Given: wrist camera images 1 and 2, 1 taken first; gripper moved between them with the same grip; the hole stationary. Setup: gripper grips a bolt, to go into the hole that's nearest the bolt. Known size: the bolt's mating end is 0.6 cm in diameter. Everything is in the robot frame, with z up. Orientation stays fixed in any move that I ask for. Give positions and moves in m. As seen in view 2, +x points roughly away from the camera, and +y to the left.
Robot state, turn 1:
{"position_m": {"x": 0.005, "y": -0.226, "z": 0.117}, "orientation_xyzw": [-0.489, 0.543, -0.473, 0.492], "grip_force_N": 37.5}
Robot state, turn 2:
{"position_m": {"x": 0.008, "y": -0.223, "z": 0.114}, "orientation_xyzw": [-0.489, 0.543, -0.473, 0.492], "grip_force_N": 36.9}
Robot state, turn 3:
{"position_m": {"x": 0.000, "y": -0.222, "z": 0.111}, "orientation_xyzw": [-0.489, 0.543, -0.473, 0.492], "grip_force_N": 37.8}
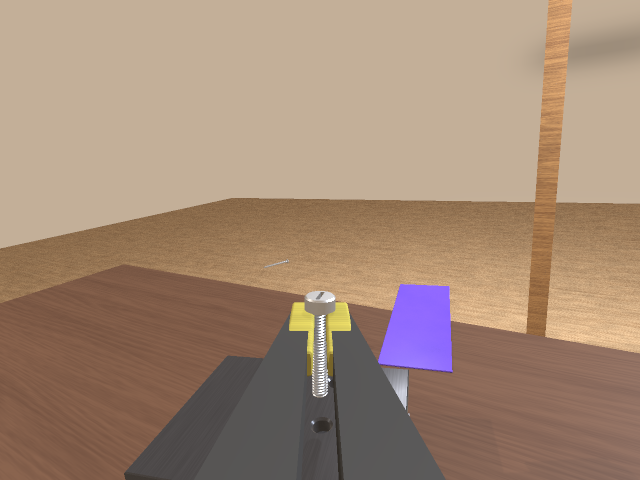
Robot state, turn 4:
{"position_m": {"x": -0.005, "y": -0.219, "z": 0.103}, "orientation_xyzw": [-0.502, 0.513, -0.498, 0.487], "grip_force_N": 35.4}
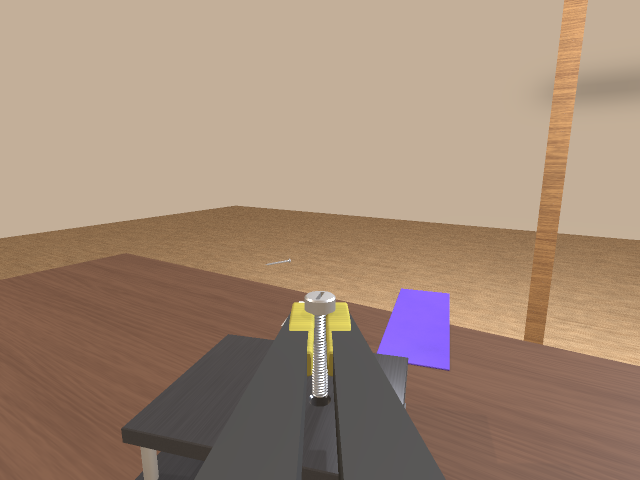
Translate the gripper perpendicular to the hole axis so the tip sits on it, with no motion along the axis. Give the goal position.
{"x": -0.005, "y": -0.219, "z": 0.103}

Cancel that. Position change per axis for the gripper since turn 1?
{"x": -0.010, "y": 0.007, "z": -0.014}
